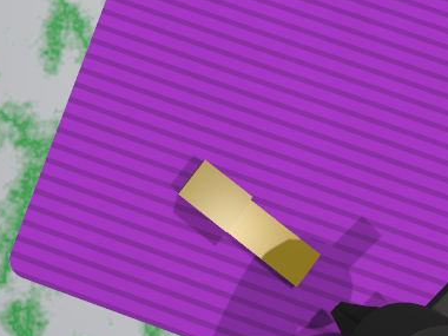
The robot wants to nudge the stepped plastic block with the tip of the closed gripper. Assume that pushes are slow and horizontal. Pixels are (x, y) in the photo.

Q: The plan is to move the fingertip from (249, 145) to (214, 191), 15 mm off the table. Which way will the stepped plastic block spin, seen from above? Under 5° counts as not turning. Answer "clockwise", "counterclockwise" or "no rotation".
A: counterclockwise
